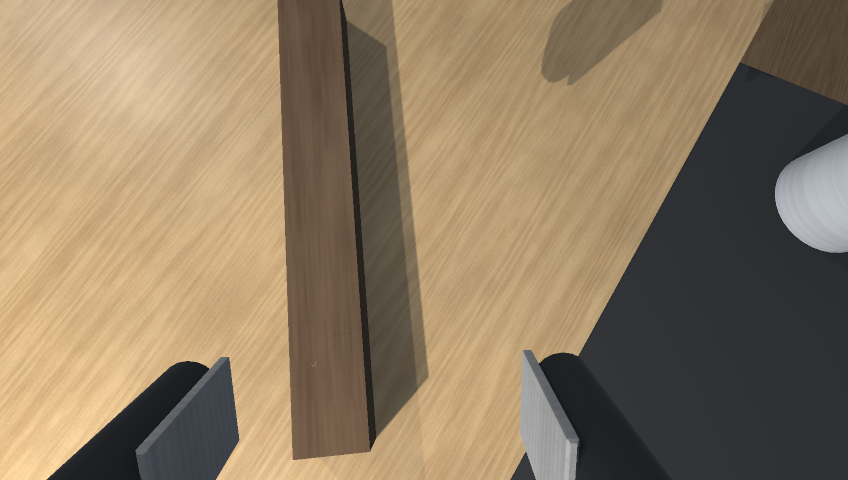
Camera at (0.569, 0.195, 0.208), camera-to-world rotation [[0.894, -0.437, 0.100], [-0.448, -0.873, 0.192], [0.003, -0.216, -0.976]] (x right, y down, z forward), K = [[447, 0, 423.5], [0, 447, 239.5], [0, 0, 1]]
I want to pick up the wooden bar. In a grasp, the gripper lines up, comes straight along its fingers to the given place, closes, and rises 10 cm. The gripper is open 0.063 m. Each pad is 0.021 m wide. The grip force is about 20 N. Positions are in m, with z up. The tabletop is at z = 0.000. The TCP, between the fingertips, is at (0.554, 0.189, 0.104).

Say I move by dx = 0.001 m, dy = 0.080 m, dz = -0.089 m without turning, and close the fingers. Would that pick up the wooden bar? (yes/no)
yes

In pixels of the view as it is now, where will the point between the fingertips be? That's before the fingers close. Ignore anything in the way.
(323, 202)

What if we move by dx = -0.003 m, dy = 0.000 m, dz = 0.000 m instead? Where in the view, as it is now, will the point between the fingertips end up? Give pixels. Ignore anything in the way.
(367, 400)

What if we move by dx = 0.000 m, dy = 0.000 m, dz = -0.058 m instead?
(394, 374)

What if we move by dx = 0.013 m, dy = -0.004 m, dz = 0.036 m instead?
(448, 406)
